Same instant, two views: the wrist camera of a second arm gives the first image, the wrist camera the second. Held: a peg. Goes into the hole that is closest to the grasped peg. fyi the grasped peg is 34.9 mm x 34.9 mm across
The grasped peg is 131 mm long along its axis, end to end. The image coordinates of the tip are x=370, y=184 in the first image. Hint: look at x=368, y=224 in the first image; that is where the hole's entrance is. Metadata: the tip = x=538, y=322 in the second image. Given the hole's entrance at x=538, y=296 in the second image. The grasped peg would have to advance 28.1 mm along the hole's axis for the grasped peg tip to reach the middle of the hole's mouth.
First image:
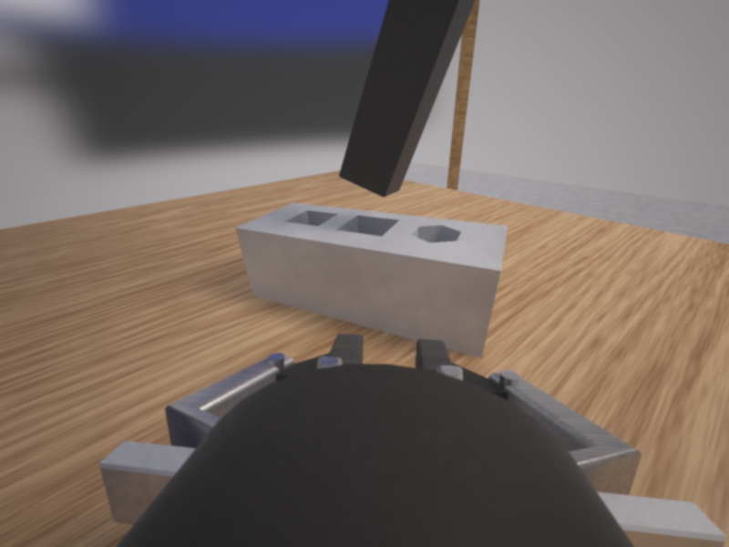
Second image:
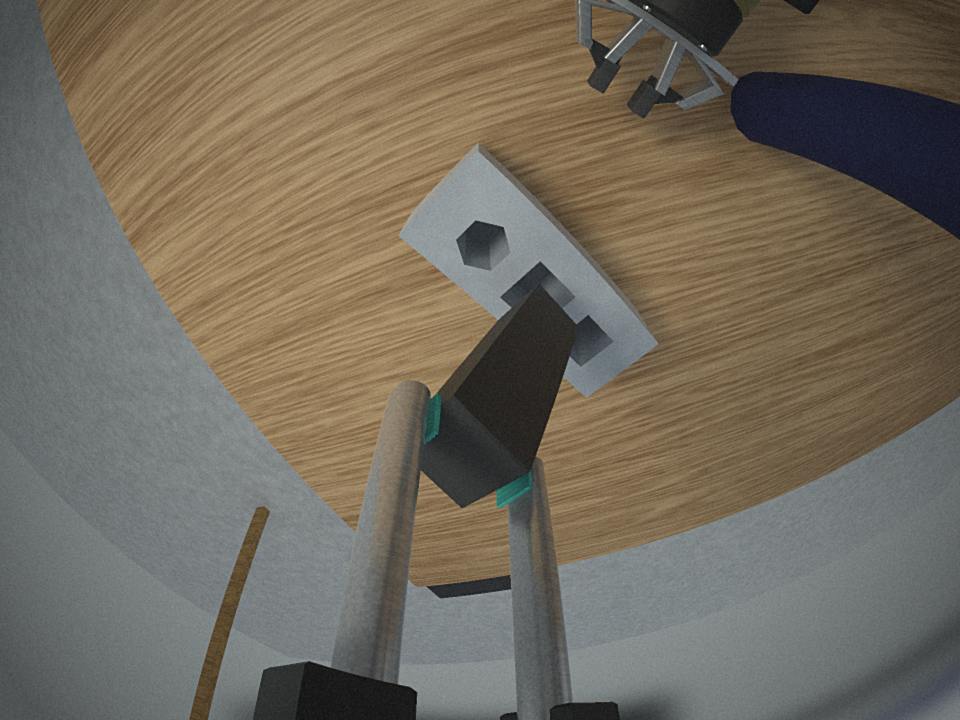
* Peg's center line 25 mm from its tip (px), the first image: x=382, y=148
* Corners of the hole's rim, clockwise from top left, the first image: x=335, y=230, x=357, y=215, x=399, y=219, x=382, y=236
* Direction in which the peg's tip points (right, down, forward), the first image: [-0.32, 0.81, 0.49]
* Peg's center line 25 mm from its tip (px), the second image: x=529, y=338
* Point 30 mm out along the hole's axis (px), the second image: x=544, y=319
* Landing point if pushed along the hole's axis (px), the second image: x=533, y=301
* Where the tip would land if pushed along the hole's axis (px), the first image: x=371, y=222
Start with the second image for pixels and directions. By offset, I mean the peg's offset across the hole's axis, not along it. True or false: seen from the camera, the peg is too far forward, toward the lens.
False
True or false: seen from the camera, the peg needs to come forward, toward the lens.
True
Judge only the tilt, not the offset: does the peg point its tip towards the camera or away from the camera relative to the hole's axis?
Away
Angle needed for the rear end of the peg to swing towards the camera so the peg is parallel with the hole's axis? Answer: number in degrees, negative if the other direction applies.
-14
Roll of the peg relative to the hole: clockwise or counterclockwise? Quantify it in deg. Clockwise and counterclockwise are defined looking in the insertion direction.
2 degrees counterclockwise
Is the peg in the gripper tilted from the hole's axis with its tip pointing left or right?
Right
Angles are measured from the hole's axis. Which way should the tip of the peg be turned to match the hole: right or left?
Left
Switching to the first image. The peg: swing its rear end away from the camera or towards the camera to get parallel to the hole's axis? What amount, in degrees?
1 degree away
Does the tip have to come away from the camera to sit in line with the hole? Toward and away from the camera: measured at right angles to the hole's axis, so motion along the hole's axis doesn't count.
No
